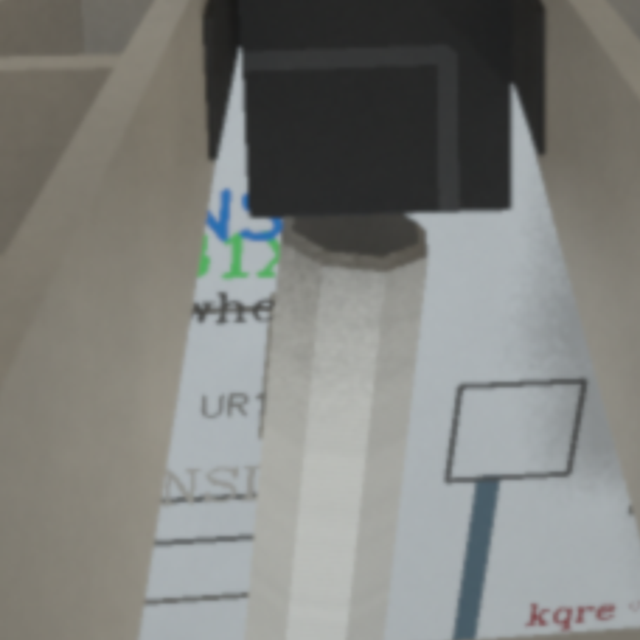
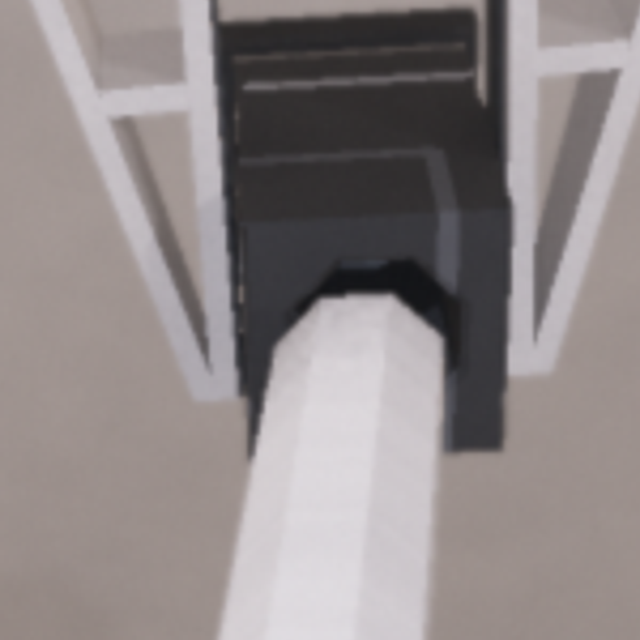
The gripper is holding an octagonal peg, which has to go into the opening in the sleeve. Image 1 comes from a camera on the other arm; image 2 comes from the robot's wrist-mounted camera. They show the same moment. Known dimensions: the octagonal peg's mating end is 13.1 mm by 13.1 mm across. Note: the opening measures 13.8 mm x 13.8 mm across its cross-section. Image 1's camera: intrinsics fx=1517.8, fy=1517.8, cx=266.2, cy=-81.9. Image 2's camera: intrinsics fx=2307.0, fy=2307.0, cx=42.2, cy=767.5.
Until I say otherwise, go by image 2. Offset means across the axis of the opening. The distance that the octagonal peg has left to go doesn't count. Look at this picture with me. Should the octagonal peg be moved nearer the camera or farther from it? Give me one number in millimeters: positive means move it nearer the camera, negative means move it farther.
-0.7 mm
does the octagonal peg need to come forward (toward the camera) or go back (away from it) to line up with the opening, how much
back, 0.7 mm
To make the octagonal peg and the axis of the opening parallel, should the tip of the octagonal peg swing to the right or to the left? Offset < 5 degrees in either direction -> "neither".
Left
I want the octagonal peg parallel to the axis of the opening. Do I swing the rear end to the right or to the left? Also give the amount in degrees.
Right, 7 degrees
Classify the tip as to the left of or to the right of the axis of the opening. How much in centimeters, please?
Left, 0.16 cm
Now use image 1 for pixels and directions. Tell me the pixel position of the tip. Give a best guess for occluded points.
(355, 225)
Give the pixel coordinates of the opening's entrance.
(372, 164)
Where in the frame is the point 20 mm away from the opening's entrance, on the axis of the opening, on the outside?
(376, 366)
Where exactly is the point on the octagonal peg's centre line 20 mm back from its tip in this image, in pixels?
(334, 423)
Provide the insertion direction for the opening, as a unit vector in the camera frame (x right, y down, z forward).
[-0.04, -0.97, -0.24]
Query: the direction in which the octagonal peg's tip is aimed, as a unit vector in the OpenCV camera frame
[0.08, -0.97, -0.24]
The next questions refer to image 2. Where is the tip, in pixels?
(361, 367)
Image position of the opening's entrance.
(377, 342)
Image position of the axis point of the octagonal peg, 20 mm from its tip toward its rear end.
(345, 488)
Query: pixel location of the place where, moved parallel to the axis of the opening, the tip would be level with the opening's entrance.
(356, 337)
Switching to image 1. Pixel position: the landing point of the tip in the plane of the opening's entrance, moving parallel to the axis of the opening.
(353, 167)
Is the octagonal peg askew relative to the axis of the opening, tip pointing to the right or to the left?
Right
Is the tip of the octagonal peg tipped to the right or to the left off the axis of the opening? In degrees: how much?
Right, 7 degrees
